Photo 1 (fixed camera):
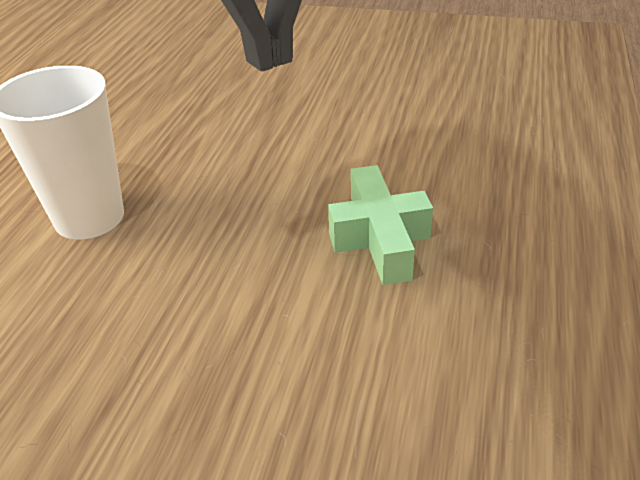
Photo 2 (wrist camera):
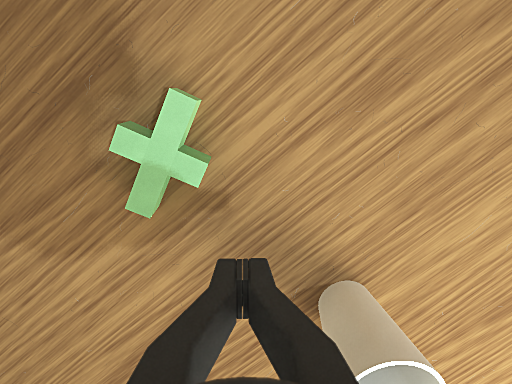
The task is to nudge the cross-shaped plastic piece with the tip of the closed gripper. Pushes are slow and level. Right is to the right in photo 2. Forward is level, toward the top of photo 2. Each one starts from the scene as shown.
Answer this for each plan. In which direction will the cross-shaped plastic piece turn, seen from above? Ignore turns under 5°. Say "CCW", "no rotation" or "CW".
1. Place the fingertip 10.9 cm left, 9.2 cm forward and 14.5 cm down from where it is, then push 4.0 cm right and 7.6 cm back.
CCW
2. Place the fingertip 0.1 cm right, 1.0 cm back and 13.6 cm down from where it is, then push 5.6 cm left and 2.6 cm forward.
CW
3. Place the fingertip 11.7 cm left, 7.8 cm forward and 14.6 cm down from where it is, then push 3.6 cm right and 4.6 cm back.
CCW
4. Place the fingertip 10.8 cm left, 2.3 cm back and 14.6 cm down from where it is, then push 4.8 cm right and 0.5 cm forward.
CCW
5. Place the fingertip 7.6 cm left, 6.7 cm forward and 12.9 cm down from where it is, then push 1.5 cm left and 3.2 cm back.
CCW
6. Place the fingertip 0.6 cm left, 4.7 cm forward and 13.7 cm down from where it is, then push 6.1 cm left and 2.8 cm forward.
CCW
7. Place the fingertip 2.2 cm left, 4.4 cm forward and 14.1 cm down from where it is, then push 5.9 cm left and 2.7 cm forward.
CCW
